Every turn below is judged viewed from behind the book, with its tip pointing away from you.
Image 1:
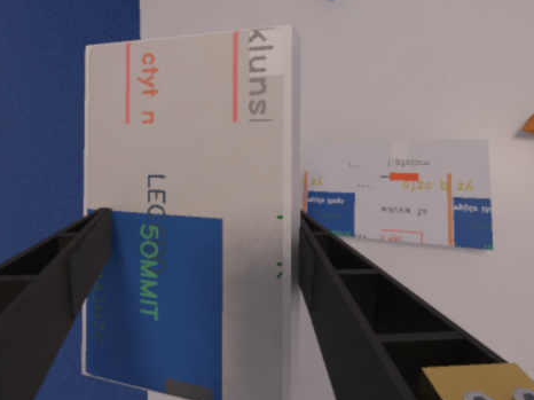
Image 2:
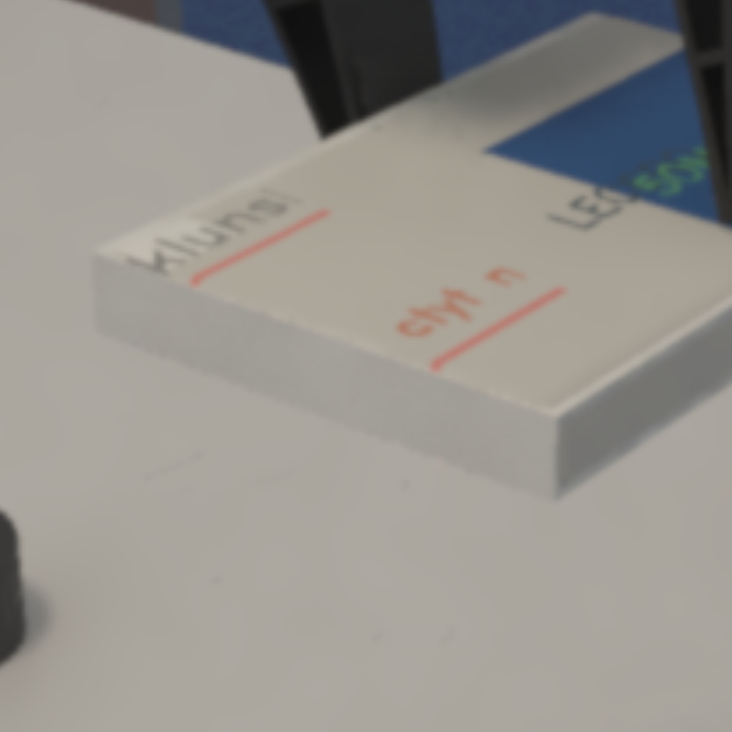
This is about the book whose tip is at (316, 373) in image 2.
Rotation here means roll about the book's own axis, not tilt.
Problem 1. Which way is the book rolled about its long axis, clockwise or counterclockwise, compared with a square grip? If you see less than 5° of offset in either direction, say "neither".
Counterclockwise
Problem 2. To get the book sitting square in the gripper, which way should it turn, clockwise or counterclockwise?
Clockwise
